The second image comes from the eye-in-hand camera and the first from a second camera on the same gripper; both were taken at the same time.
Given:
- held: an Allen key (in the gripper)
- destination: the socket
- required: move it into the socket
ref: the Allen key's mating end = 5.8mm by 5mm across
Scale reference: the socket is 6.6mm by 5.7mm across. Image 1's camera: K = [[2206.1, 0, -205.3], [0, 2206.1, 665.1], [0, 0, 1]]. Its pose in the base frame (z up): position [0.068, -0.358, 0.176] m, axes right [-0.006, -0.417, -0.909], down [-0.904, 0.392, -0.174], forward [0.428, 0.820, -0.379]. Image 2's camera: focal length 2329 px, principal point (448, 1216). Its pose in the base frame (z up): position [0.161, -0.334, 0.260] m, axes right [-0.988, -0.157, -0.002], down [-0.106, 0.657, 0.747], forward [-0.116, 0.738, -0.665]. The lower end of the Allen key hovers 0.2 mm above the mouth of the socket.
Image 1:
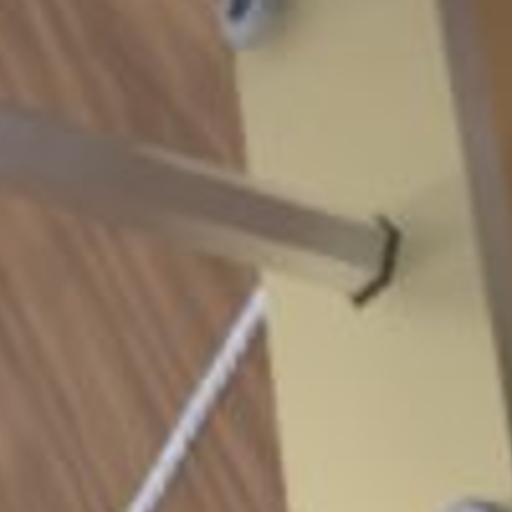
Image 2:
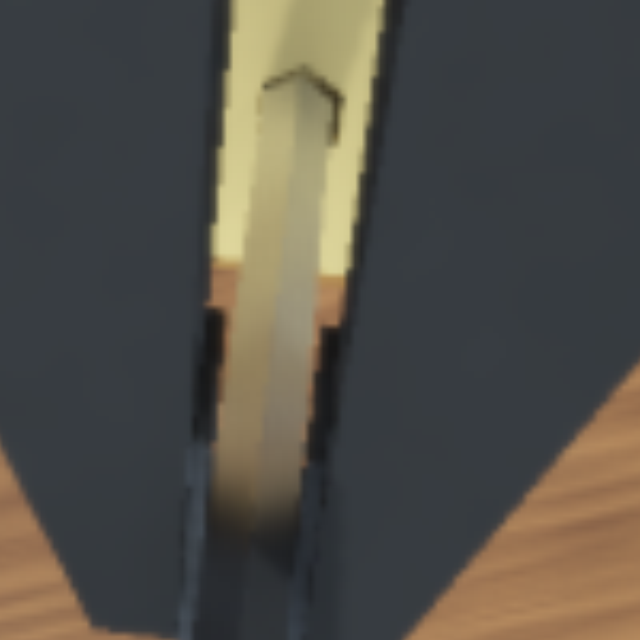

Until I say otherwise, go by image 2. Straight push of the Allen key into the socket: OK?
Yes. It's lined up and straight, so push it straight in.

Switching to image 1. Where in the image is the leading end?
(366, 256)

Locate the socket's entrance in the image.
(368, 260)

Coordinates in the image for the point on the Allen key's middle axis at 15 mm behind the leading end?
(186, 201)

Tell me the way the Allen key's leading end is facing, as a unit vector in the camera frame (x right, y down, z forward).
[0.91, 0.18, 0.38]

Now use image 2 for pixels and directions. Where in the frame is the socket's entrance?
(300, 113)

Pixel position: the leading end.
(296, 114)

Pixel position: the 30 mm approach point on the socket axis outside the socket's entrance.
(280, 314)

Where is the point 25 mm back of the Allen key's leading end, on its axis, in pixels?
(278, 277)

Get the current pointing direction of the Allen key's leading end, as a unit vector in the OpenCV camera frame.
[0.00, -0.75, 0.67]

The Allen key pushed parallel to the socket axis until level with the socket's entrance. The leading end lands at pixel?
(296, 113)

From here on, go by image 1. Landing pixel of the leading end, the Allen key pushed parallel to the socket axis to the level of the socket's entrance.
(368, 256)
